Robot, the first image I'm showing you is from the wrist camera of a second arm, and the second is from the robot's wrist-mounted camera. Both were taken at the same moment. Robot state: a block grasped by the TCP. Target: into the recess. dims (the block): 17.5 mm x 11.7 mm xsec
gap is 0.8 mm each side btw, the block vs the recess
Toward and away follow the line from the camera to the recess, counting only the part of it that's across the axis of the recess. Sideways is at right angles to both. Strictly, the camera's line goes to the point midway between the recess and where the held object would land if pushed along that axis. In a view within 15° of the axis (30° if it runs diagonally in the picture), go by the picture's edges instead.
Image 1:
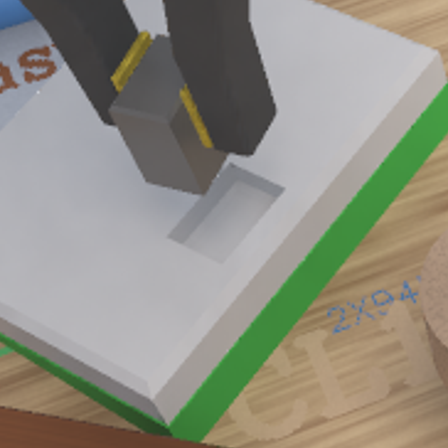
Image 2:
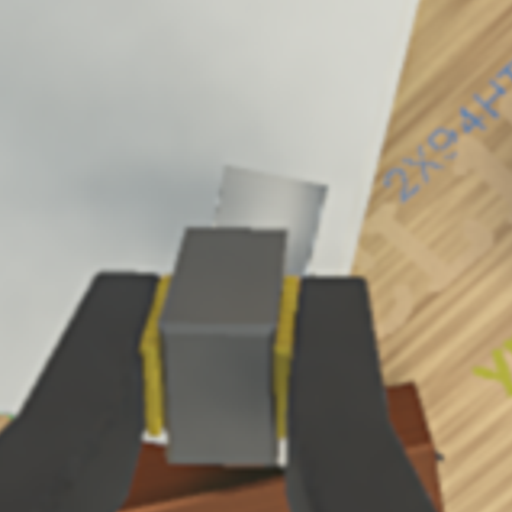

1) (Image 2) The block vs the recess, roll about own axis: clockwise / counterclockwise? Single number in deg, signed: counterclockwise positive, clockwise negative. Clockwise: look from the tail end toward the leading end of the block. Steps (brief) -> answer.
Across its leading end, its midline runs from [196, 288] to [283, 290]
Matched to the recess, that would run from [196, 281] to [282, 297]
So it's rolled about 12° counterclockwise
Answer: 12
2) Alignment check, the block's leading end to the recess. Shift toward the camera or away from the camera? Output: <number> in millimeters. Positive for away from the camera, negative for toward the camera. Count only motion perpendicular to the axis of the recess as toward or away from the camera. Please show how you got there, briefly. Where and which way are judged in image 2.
Image 2: leading end at [239, 289], recess at [263, 239]
Image 1: leading end at [199, 154], recess at [226, 212]
Let g be the gap along the axis, d the offset away from image 2's camera, and s the offset to the right in image 2
s ≈ -1.8 mm
In image 2 it looks 6.1 mm out along the axis: 0.51 g + 0.86 d + 0.01 s = 6.1
In image 1 it looks 11.2 mm out along the axis: 0.66 g - 0.42 d - 0.62 s = 11.2
Solving: g = 14.4 mm, d = -1.4 mm
Answer: 1.4
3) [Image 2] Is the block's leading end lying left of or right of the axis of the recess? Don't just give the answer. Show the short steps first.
Leading end at [239, 289], recess at [263, 239]
Gap along the axis ≈ 14.5 mm
Pushed straight in, it lands at [250, 228]
Its miss has a component of 14.0 px left
Scale that way ≈ 7.75 px/mm
Offset = 14.0 / 7.75 = 1.8 mm
Answer: Left
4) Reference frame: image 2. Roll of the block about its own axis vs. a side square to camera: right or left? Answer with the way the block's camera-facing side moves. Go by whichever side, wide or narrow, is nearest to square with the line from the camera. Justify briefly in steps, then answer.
Across its leading end, its midline runs from [196, 288] to [283, 290]
Square to the camera, that would run from [196, 281] to [282, 297]
So it's rolled about 10° left
Answer: Left
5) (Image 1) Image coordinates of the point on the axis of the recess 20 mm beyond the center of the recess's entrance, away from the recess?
[192, 142]
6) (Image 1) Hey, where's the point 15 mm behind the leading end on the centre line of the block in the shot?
[172, 97]
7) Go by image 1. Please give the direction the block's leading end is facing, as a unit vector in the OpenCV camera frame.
[0.15, 0.54, 0.83]
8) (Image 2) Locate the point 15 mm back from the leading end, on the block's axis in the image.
[225, 366]
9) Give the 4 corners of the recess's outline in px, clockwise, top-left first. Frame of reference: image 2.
[224, 164], [329, 185], [299, 310], [200, 291]
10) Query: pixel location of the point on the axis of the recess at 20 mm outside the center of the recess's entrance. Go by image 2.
[248, 328]
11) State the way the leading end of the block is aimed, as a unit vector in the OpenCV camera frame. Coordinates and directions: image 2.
[0.01, -0.42, 0.91]
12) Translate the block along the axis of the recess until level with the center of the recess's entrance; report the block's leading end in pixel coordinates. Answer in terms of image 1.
[222, 204]
